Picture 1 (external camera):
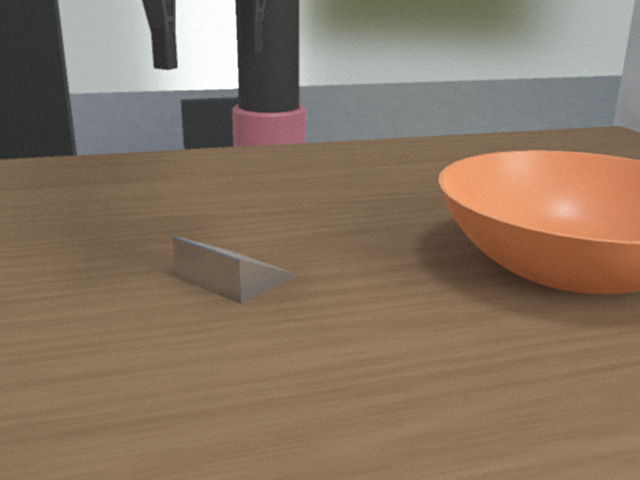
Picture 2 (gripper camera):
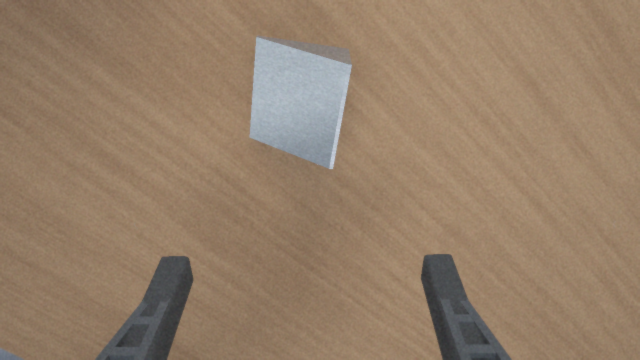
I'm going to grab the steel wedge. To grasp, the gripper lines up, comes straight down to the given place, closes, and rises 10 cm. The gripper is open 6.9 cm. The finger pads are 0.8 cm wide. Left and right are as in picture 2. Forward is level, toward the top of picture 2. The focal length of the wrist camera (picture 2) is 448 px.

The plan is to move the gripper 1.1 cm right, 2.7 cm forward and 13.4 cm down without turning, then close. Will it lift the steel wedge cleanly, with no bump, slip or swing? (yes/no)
no
